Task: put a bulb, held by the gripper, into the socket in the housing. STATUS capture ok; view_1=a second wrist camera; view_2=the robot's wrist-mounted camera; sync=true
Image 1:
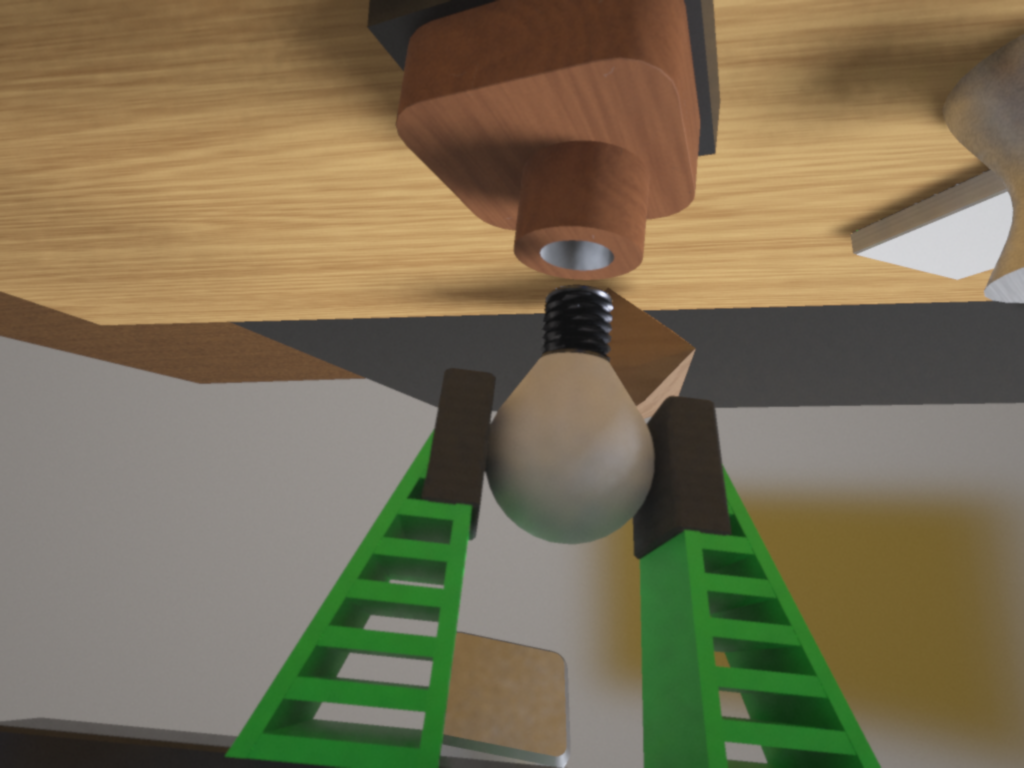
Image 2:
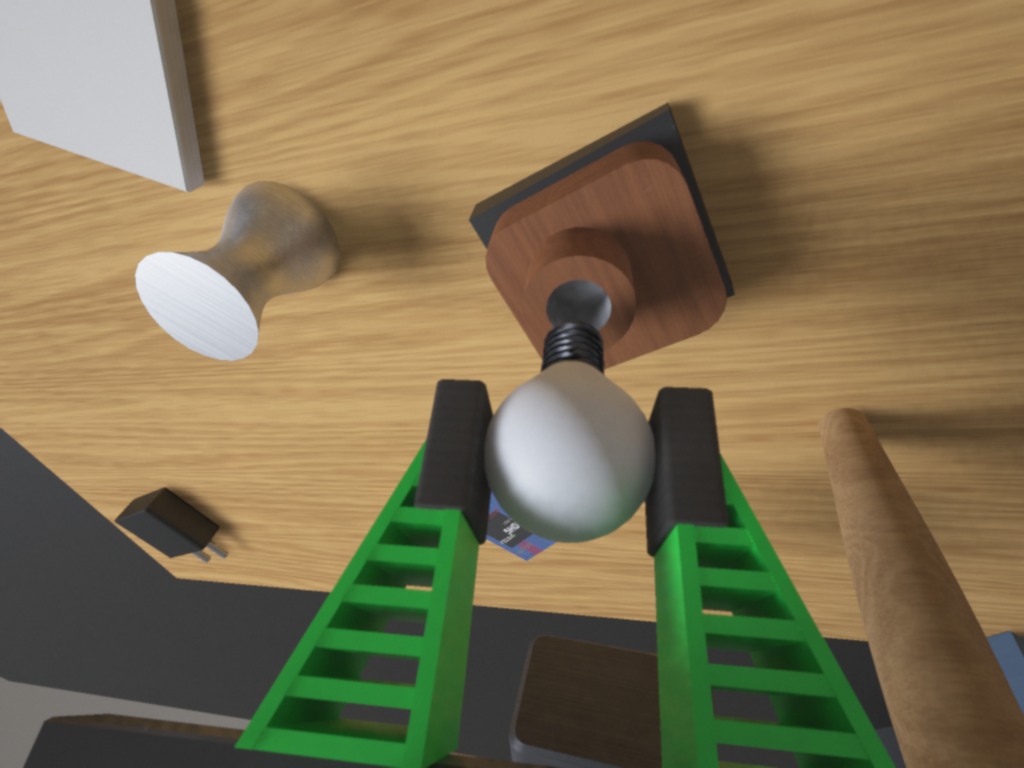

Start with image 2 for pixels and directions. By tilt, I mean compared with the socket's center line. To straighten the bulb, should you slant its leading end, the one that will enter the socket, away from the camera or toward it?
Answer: away
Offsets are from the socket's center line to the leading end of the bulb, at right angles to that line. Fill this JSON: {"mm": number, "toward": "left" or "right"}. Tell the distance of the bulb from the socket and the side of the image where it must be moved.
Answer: {"mm": 0.7, "toward": "right"}
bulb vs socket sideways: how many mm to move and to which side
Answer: 0.7 mm, right
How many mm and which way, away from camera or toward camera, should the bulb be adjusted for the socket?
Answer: 2.7 mm toward the camera.
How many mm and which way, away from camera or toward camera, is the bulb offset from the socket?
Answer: 2.7 mm away from the camera.
